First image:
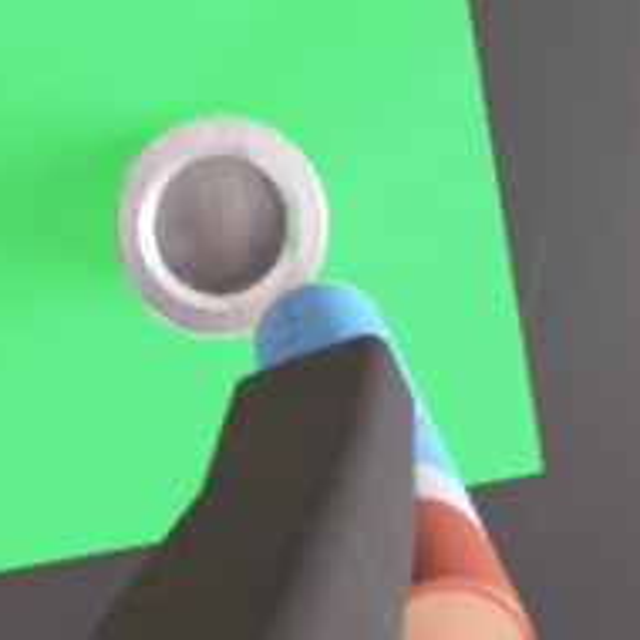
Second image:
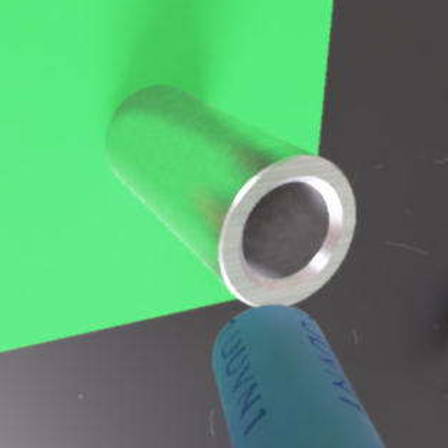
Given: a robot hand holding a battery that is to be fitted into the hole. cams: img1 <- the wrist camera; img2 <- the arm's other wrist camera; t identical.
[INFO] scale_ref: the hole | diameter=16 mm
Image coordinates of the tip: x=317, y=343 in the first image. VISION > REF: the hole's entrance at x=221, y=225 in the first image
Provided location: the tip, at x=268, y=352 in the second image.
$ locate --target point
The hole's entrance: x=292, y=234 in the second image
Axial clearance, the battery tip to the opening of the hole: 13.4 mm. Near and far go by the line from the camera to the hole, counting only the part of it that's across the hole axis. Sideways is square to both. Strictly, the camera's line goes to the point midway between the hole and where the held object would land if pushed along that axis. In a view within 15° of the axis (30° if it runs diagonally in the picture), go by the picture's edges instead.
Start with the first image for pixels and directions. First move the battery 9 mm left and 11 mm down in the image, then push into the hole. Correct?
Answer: Not yet. That move goes the wrong way. Swing the battery's tail end 3° left and 19° up in the image, pivoting on its tip. Shift the battery 9 mm left and 11 mm up in the image. Then push it straight in.
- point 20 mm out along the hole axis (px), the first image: x=233, y=237
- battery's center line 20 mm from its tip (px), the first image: x=355, y=446
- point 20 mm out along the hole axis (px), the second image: x=390, y=304
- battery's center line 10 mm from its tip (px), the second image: x=291, y=411
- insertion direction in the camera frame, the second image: [-0.40, -0.23, 0.89]
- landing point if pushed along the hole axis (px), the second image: x=216, y=297
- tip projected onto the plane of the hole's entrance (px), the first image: x=302, y=326
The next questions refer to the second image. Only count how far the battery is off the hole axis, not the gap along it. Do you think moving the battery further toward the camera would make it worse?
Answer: Yes
